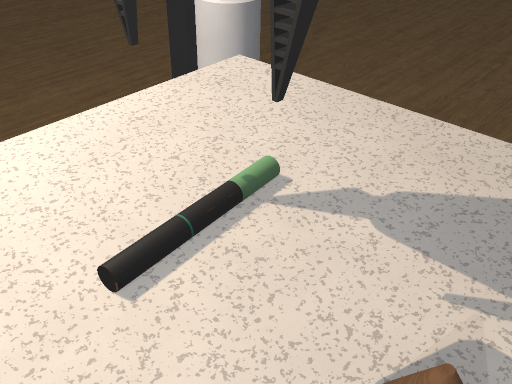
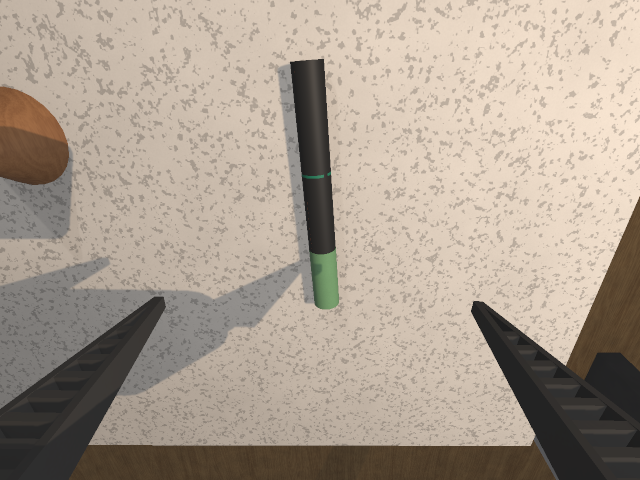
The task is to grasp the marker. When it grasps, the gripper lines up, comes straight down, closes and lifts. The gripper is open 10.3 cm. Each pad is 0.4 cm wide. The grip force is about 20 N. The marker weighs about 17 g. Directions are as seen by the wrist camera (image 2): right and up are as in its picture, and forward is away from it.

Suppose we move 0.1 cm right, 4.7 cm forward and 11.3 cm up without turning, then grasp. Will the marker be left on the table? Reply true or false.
true
